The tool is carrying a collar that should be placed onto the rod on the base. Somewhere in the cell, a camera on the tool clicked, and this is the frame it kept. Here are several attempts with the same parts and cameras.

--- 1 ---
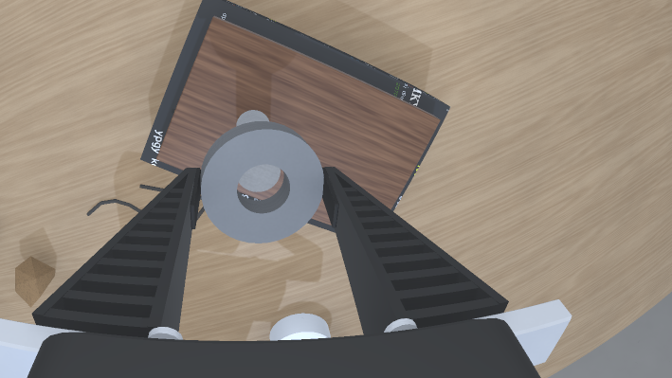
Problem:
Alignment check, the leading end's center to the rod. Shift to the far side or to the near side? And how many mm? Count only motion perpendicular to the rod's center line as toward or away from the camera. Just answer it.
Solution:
0 mm
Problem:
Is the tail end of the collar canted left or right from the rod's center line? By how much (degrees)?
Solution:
6 degrees right
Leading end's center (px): (259, 177)
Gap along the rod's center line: 4 mm

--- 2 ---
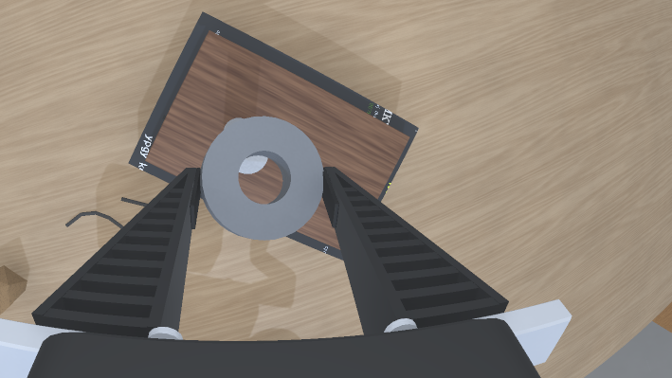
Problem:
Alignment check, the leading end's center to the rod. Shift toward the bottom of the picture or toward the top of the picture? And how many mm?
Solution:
4 mm up
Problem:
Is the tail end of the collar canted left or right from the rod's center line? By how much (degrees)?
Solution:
6 degrees right
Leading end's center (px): (258, 180)
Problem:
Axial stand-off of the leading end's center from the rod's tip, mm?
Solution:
Can't tell exactly from nearly end-on: probably 14 to 29 mm. A look from the side would help.

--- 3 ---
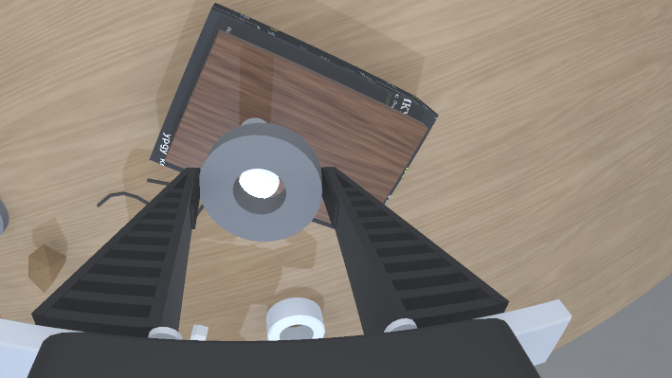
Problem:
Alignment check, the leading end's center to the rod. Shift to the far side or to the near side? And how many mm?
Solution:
11 mm to the far side
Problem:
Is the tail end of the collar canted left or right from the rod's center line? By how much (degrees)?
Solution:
9 degrees left
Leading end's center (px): (262, 176)
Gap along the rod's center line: 17 mm

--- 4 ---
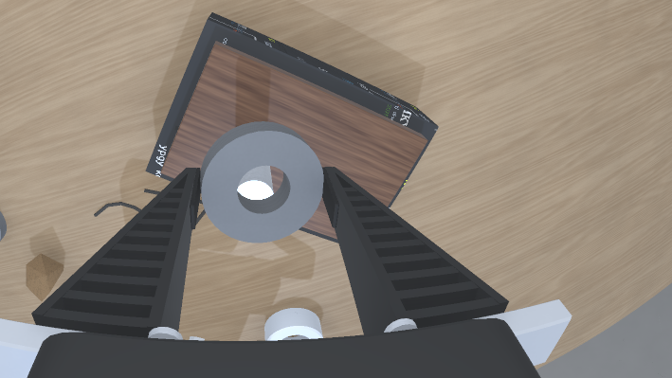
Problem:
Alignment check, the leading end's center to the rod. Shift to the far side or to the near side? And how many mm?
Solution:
15 mm to the far side
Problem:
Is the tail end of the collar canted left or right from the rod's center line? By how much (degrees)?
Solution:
8 degrees right
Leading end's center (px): (258, 177)
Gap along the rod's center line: 13 mm

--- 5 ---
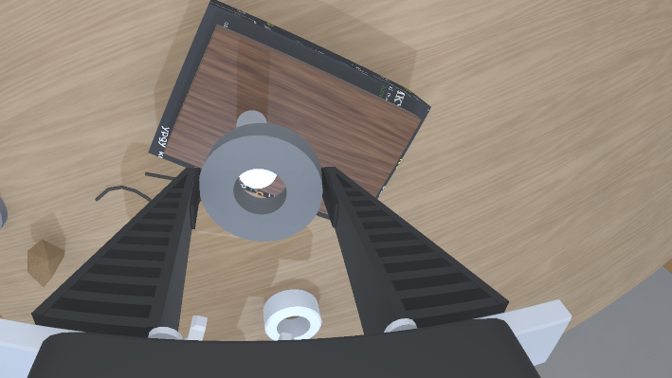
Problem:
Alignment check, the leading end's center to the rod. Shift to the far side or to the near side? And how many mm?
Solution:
10 mm to the far side
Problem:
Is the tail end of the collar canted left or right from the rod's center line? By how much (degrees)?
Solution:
10 degrees left
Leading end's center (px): (263, 176)
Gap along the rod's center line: 22 mm

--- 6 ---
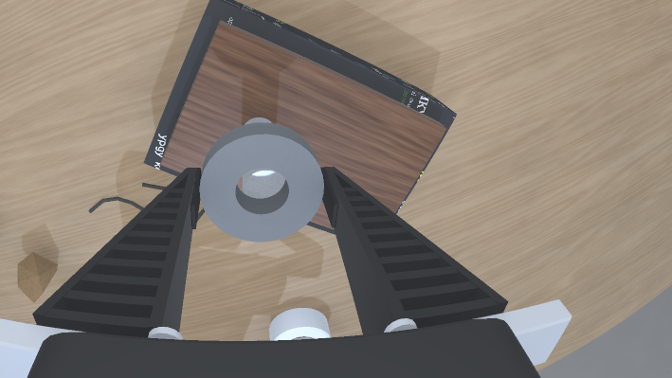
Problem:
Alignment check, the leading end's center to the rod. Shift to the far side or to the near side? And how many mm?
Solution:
5 mm to the far side
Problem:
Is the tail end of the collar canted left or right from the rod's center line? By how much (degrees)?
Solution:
0 degrees
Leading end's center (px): (260, 177)
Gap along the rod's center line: 1 mm

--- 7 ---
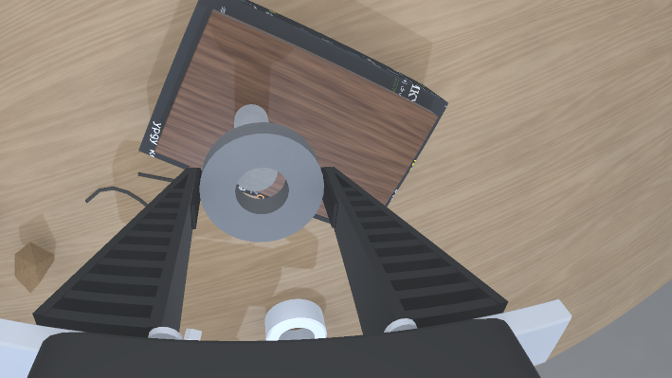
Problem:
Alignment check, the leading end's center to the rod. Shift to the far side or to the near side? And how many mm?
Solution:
1 mm to the far side
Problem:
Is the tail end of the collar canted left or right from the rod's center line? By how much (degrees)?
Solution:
0 degrees
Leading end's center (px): (260, 177)
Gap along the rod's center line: 5 mm

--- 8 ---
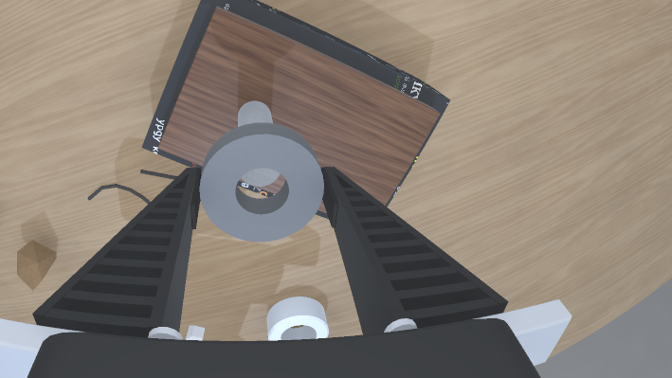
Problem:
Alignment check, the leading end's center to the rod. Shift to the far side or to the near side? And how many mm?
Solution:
0 mm
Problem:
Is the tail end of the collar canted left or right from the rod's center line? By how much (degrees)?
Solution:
0 degrees
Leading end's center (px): (260, 177)
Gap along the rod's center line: 6 mm
